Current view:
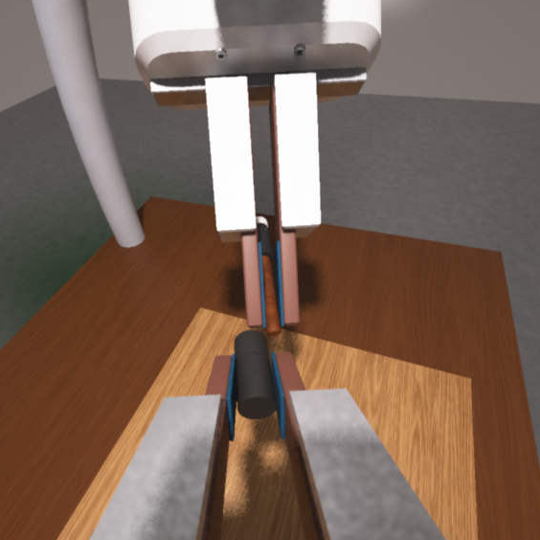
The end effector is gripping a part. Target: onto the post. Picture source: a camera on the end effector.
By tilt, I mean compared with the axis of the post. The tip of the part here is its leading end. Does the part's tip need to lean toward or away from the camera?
It needs to lean toward the camera.

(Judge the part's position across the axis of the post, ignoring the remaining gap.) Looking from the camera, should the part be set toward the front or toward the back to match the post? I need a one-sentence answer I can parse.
It should be set toward the front.

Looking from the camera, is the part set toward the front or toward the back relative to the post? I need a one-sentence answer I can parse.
It is set toward the back.

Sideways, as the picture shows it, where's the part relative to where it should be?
Too far left

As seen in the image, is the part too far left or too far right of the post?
Too far left

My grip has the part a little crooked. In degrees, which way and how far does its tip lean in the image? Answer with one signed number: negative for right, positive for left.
2°

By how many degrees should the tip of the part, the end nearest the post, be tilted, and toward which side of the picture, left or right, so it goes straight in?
2° to the right

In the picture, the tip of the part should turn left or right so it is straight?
right
